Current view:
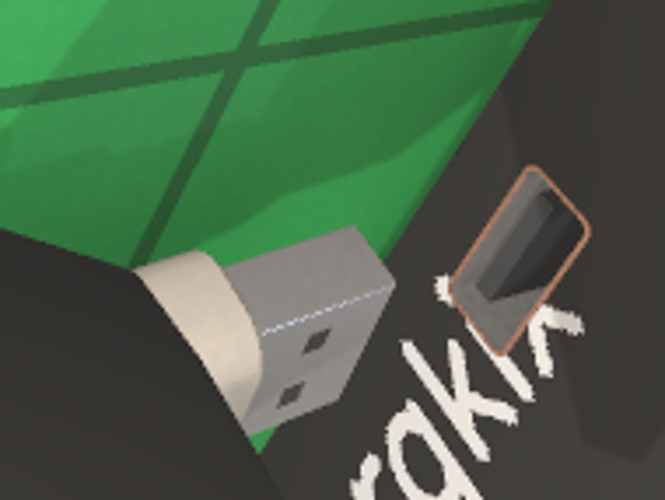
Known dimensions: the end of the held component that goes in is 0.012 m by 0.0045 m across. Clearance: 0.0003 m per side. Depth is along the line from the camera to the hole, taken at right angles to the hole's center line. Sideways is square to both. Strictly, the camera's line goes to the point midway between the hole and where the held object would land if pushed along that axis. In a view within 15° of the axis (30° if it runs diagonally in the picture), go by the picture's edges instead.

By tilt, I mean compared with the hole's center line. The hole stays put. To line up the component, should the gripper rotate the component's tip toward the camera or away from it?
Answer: Rotate the tip 8.7° away from the camera.
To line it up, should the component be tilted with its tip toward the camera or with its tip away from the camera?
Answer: Tilt it 8.7° with its tip away from the camera.
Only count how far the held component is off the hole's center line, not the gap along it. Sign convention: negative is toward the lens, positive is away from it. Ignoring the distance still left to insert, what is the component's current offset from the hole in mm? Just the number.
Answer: 5
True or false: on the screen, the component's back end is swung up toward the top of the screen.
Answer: False
